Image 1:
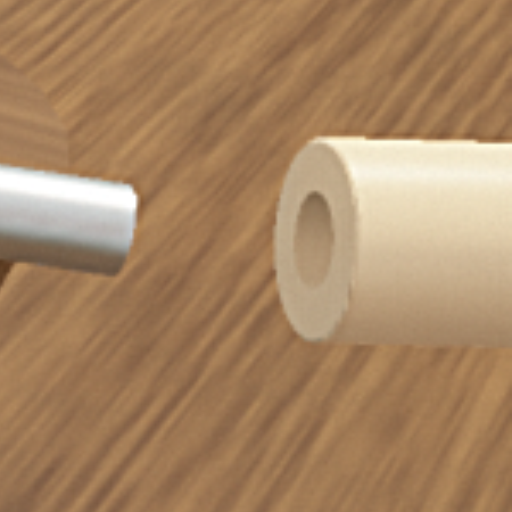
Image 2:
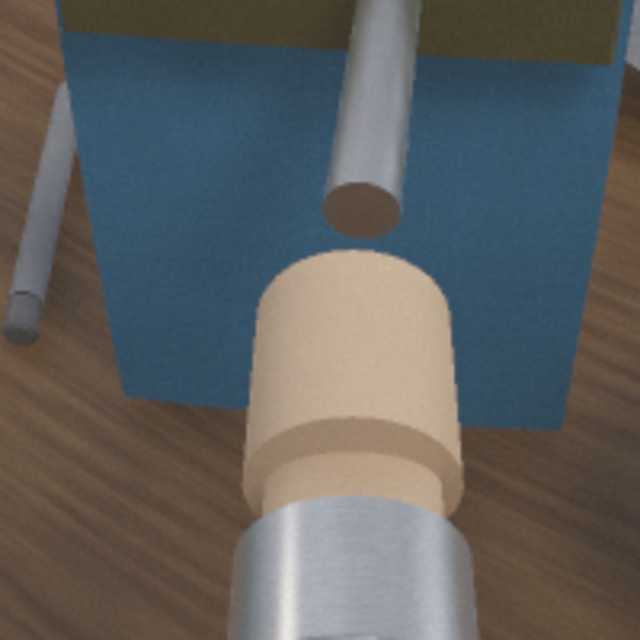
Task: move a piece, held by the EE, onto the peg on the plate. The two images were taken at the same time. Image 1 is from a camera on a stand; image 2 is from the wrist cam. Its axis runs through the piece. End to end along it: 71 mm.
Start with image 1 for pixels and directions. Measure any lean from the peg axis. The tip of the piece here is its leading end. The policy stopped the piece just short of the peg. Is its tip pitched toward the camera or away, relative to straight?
Its tip is pitched toward the camera.
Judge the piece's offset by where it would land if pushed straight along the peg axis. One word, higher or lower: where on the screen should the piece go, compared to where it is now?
lower
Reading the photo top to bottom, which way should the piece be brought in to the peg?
Toward the bottom
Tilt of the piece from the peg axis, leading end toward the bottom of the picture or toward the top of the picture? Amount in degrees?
7° down
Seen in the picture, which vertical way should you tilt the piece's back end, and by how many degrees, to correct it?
Down, 7°
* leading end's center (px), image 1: (313, 240)
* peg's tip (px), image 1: (119, 230)
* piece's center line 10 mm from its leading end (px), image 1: (409, 243)
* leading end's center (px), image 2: (353, 320)
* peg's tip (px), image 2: (361, 211)
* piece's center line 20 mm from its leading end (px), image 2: (352, 457)
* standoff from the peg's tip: 19.7 mm
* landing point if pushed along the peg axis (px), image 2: (368, 200)
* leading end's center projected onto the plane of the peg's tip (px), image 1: (123, 210)
